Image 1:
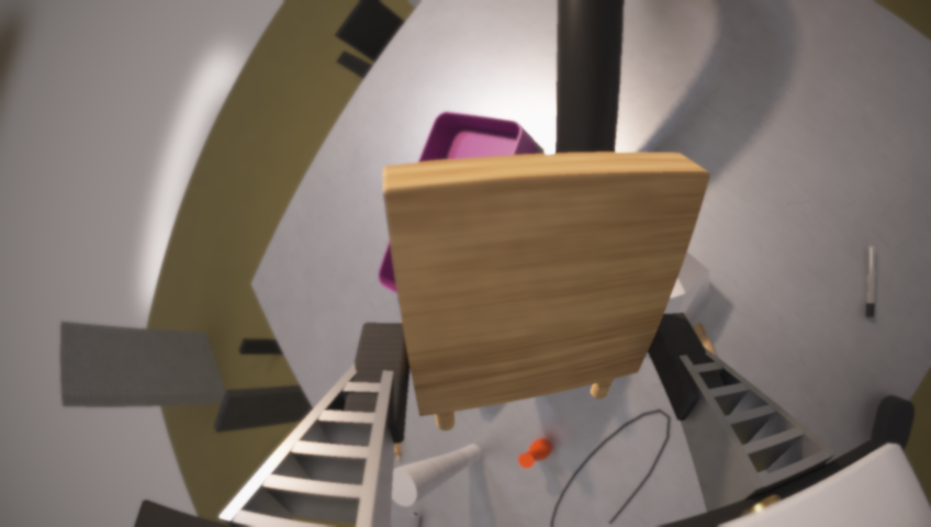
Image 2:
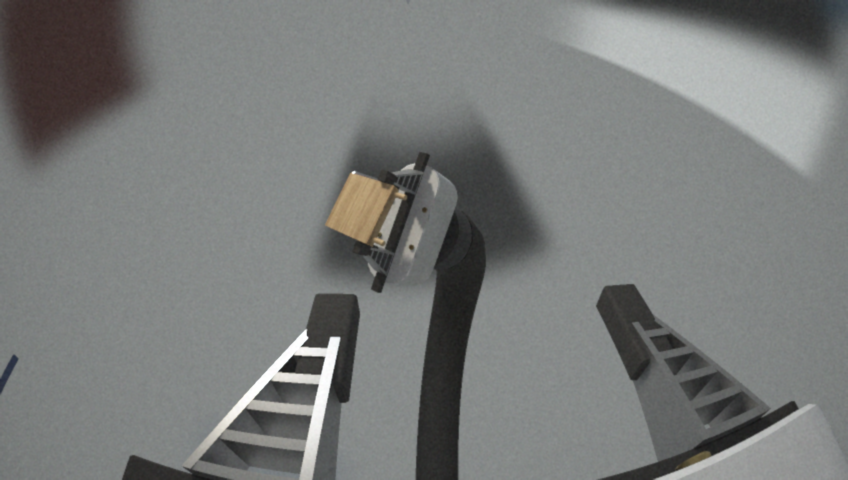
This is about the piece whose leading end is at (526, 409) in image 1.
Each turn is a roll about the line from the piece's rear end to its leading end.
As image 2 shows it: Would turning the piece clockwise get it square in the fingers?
no
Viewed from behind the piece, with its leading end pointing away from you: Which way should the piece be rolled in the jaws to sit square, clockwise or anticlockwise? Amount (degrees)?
9° clockwise
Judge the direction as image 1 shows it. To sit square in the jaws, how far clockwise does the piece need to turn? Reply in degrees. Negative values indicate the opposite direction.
9
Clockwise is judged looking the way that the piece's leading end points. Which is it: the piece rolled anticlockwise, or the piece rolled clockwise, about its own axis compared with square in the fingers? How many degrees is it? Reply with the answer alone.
9° anticlockwise
